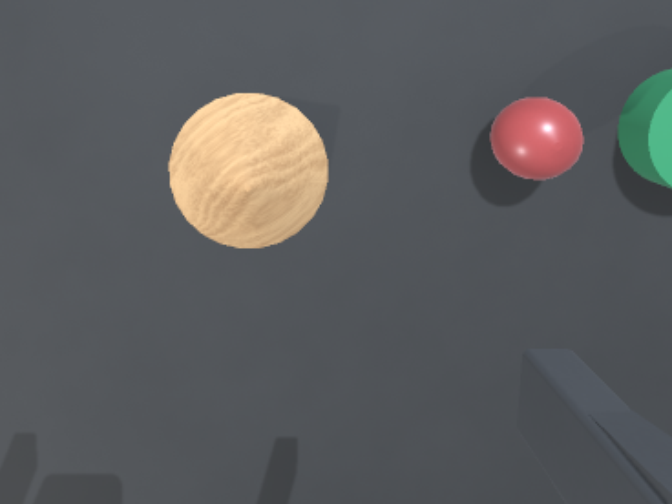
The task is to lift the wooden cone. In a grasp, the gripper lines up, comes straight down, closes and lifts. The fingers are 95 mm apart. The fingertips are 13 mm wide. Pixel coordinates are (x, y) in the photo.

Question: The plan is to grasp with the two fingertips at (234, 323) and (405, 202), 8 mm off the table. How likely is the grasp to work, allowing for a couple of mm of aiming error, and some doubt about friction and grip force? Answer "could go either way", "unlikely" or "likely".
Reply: unlikely
